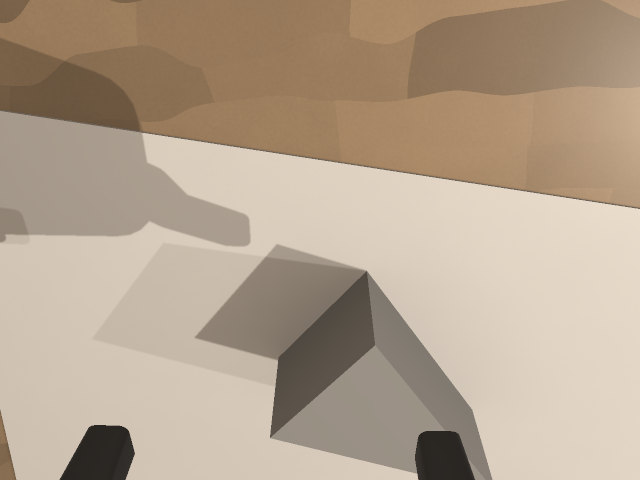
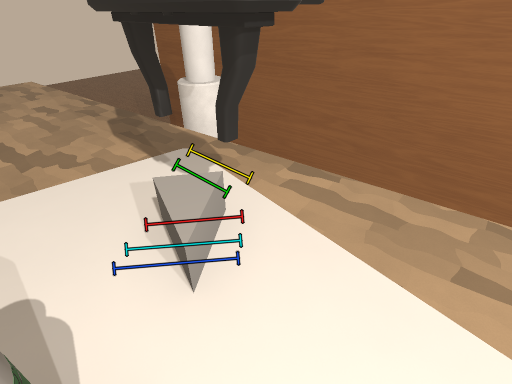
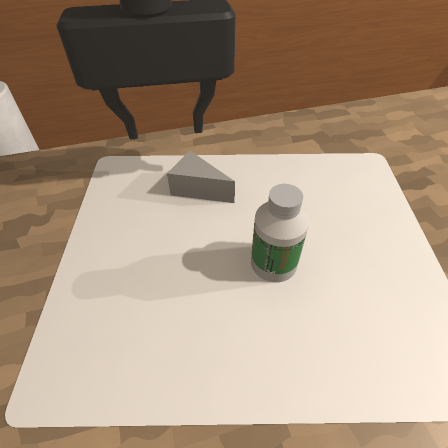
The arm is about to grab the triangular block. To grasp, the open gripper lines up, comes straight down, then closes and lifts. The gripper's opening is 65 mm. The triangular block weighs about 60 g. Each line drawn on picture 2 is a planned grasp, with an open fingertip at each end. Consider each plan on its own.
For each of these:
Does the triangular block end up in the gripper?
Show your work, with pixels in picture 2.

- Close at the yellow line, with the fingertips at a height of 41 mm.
Open fingertips: (190, 150) and (249, 177)
Way in: clear.
Between the pads: nothing. They close 6 mm short of it.
Answer: No.

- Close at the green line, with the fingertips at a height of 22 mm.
Open fingertips: (176, 164) and (227, 192)
Way in: clear.
The fingers overlap it by 13 mm from their tips.
They only catch its edge, so the first finger pushes it aside.
Answer: No.
